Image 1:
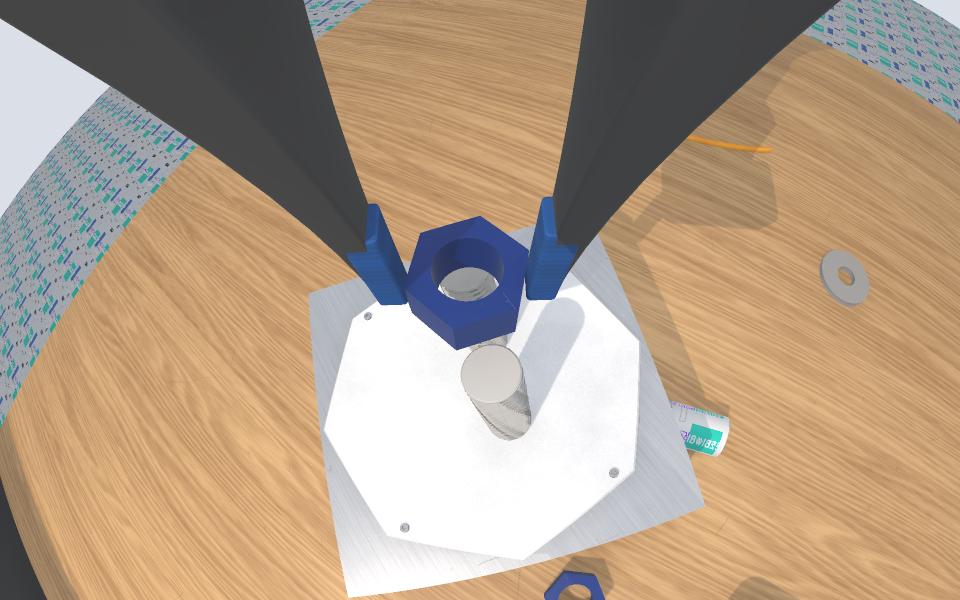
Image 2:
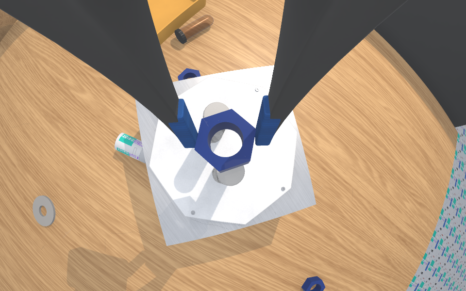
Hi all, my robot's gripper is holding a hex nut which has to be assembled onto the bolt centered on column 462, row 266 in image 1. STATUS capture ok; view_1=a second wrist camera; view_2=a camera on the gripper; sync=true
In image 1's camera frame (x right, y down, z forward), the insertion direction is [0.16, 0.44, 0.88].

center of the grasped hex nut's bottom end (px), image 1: (469, 295)
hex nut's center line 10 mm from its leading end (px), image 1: (468, 280)
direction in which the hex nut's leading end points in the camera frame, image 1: [0.02, 0.42, 0.91]
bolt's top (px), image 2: (230, 171)
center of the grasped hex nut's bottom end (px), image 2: (226, 144)
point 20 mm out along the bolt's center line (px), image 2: (235, 170)
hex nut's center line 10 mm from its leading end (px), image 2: (225, 141)
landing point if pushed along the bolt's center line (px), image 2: (224, 146)
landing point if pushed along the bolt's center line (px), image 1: (473, 308)
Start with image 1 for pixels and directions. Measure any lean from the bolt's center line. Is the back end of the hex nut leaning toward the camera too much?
Yes
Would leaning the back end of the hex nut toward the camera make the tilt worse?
Yes
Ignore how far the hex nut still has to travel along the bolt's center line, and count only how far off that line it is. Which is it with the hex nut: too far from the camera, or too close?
Too close to the camera, 17.3 mm.
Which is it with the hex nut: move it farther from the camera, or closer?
Move it farther from the camera, 17.3 mm.
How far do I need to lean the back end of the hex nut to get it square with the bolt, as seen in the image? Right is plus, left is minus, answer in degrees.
-7°
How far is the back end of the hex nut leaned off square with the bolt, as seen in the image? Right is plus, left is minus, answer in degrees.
7°
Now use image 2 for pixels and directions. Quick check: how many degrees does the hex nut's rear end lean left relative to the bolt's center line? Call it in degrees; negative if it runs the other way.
8
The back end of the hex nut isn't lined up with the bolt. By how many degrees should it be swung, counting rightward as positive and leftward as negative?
+8°
